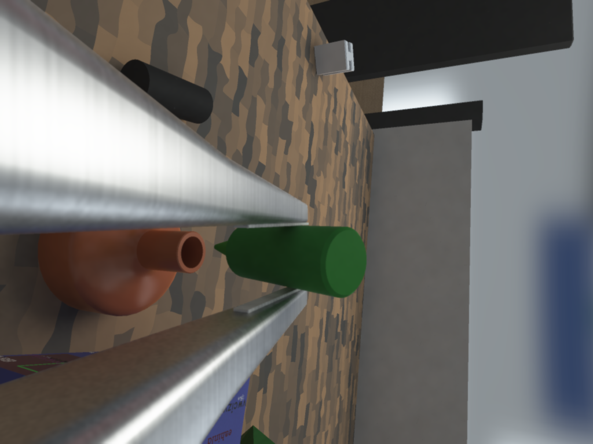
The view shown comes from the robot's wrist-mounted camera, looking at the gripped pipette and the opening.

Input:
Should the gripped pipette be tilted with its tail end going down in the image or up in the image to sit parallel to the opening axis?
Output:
up

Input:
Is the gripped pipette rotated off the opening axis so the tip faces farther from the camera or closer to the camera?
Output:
farther

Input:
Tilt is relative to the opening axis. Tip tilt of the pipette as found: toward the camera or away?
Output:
As found, the tip is tilted 22° away from the camera.

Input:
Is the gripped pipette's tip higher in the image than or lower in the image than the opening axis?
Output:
higher

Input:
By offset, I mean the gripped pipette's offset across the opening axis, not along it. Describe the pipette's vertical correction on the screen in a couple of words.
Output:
Move it down
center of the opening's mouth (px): (192, 252)
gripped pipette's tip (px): (216, 246)
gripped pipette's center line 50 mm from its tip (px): (297, 256)
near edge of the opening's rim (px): (181, 251)
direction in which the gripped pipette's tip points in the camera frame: [-0.69, -0.02, 0.73]
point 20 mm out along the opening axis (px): (230, 254)
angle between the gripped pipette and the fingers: 68°
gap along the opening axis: 1.17 cm
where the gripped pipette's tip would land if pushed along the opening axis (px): (194, 245)
